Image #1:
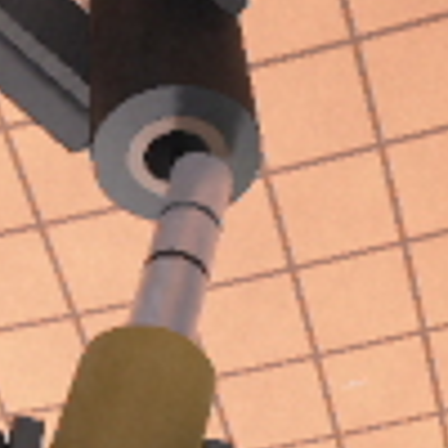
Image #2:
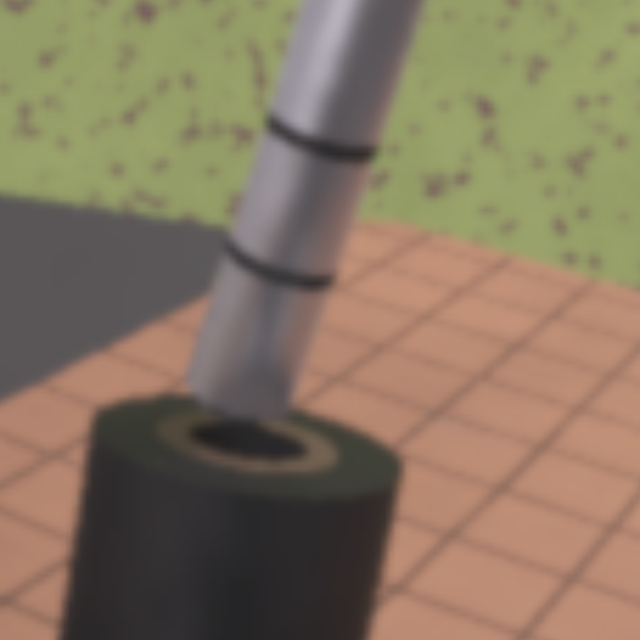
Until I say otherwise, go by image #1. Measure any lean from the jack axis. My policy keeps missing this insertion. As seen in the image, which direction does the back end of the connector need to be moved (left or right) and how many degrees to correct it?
Right, 13 degrees

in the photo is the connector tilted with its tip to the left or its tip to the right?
right

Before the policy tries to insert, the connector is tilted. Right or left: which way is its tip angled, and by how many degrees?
Right, 13 degrees

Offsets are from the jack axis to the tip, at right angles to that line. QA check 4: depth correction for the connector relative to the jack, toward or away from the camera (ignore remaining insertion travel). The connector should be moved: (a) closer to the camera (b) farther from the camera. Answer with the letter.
a

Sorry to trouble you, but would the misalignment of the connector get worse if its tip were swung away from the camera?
Yes

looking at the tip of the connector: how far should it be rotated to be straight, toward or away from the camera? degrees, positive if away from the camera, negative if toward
-3°

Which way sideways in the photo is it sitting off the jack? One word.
right

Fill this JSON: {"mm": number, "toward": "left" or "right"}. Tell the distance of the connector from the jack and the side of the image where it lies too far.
{"mm": 2, "toward": "right"}
